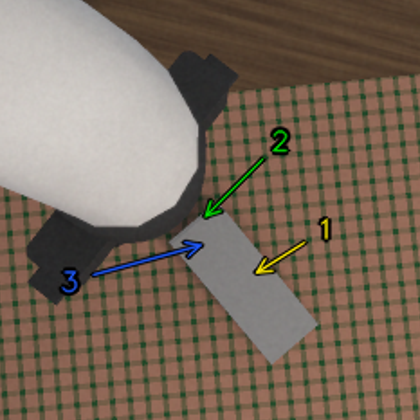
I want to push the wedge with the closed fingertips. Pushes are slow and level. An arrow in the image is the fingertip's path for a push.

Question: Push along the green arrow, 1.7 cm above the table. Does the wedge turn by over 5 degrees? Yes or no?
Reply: Yes
